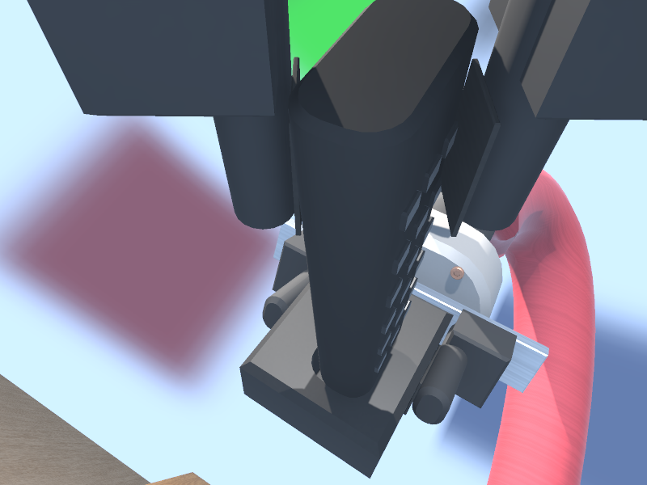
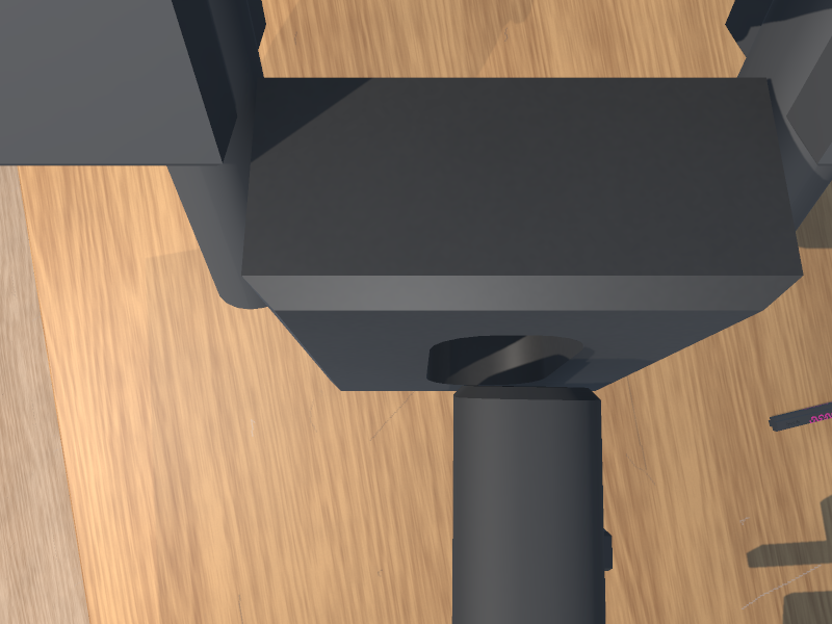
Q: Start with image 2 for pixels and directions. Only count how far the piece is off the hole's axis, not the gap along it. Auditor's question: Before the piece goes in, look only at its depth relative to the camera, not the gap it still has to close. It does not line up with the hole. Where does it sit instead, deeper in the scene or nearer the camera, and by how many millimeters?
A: Deeper in the scene, 2.0 mm
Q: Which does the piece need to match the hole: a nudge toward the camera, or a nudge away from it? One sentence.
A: It needs a nudge toward the camera.
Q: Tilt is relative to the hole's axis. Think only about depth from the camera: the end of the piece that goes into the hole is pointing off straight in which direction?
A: Toward the camera
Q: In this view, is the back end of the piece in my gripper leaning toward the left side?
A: Yes
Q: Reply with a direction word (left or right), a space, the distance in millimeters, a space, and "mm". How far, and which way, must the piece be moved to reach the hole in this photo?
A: left 2.6 mm
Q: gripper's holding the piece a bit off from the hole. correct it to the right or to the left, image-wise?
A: to the left
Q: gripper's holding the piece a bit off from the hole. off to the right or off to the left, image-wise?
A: to the right
